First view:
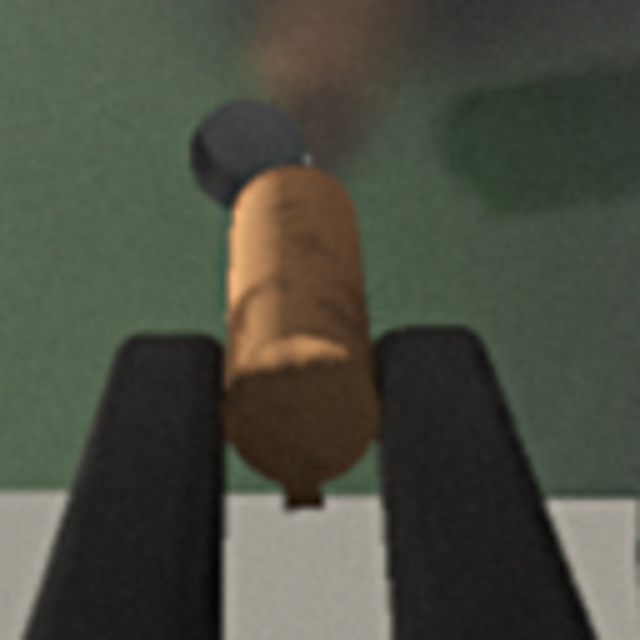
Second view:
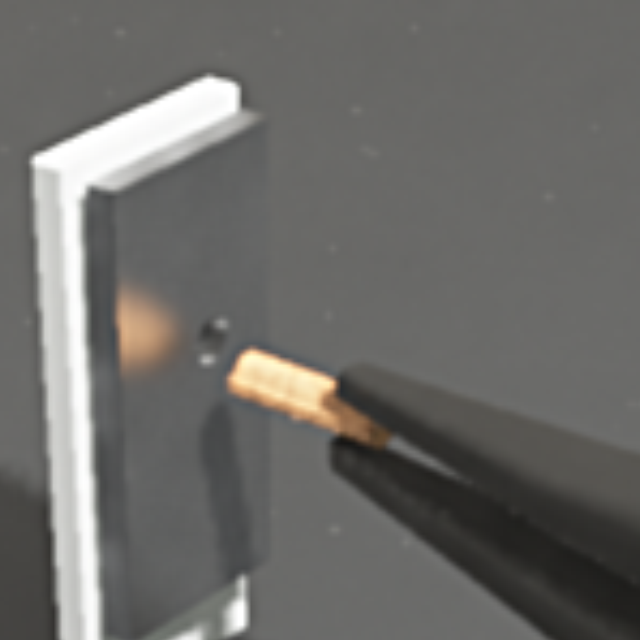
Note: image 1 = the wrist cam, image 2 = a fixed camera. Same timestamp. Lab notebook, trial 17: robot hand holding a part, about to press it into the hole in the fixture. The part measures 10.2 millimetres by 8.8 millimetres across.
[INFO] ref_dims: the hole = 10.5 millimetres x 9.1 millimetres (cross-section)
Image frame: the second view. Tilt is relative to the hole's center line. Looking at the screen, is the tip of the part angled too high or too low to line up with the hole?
Too high

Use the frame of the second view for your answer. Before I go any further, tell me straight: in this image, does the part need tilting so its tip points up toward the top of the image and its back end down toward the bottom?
No

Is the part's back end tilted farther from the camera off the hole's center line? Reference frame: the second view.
yes

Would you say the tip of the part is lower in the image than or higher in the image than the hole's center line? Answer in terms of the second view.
lower

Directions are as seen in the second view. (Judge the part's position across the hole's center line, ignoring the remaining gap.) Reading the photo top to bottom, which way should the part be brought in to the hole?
Toward the top

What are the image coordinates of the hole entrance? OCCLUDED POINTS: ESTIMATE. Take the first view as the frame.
(248,157)

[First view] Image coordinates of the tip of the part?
(295,226)

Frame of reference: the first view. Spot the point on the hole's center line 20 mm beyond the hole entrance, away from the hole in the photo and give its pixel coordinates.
(222,258)

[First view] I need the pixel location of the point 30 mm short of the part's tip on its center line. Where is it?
(300,387)

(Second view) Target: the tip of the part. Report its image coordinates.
(246,373)

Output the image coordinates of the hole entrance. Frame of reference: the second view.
(211,339)

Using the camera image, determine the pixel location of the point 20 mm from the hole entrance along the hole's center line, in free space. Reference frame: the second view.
(289,363)

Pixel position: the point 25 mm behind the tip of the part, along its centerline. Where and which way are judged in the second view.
(349,412)

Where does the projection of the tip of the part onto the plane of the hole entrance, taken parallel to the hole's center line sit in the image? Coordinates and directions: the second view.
(207,361)

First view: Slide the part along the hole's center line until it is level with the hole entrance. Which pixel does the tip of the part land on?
(304,176)
